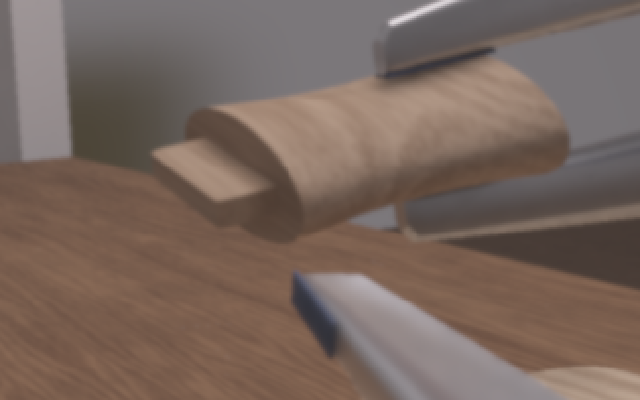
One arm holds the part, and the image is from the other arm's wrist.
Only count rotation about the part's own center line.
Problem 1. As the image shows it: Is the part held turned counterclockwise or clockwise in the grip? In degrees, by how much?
Clockwise, 14°
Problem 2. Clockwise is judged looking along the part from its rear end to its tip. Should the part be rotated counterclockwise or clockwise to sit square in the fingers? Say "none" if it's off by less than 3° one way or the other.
Clockwise
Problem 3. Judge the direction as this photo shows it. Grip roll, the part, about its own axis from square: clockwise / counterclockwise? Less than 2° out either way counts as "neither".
Clockwise
